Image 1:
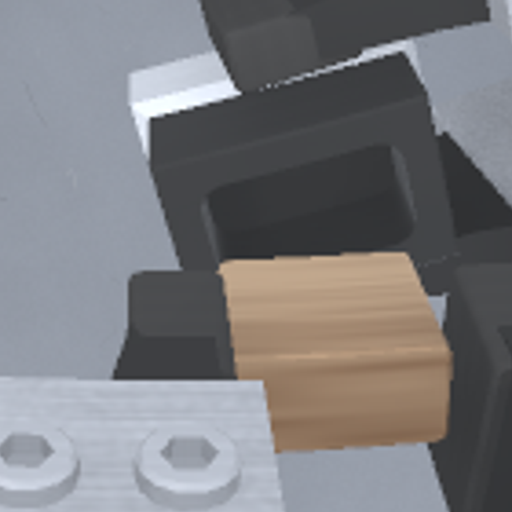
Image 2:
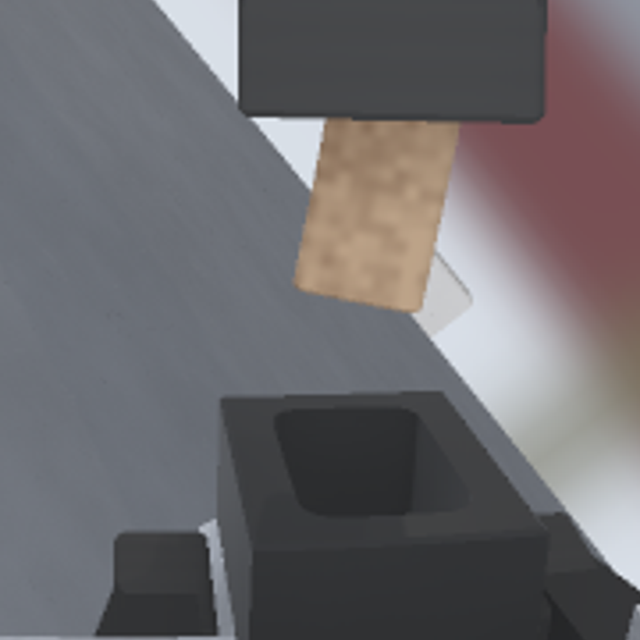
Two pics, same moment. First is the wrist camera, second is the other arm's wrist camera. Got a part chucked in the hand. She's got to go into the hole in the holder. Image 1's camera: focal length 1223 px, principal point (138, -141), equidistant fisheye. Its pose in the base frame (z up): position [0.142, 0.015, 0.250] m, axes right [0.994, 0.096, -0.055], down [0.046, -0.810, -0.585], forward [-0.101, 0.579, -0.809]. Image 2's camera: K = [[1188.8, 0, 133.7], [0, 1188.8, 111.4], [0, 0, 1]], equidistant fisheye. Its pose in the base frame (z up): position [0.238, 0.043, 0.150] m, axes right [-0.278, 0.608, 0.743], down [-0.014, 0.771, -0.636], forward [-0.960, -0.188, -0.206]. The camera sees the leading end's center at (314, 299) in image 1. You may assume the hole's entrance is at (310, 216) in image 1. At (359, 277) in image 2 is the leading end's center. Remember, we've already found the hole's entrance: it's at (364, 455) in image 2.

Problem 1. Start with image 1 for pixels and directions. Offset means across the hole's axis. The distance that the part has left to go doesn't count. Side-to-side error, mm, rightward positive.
-1.7 mm
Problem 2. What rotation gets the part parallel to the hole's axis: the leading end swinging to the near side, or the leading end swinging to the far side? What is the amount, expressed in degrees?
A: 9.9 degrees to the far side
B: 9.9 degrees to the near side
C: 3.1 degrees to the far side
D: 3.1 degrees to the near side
B
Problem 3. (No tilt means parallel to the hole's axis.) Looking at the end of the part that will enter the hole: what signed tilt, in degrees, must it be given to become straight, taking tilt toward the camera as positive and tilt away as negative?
9.9°
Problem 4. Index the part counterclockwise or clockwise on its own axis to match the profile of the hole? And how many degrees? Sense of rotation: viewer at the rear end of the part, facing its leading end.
counterclockwise, 12.7 degrees
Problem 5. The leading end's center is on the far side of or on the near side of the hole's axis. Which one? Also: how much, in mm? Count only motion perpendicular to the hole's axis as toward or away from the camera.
far side, 0.7 mm
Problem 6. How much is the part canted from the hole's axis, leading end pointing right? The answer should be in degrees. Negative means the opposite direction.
0.3
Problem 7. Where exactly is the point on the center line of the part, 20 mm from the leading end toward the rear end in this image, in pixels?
(337, 400)
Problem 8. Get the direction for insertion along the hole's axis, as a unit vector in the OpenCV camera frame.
[-0.01, -0.23, 0.97]
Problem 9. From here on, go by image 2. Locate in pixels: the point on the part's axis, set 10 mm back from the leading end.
(385, 147)
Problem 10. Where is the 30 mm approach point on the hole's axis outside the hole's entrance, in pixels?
(379, 63)
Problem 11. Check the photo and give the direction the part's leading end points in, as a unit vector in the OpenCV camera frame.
[-0.17, 0.98, 0.10]
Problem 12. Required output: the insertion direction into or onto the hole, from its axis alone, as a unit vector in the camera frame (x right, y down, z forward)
[0.00, 0.99, 0.11]
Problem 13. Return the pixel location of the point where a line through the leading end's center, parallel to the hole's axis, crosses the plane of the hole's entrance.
(351, 448)
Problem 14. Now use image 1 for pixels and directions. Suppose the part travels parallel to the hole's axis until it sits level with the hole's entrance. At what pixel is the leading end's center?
(296, 226)
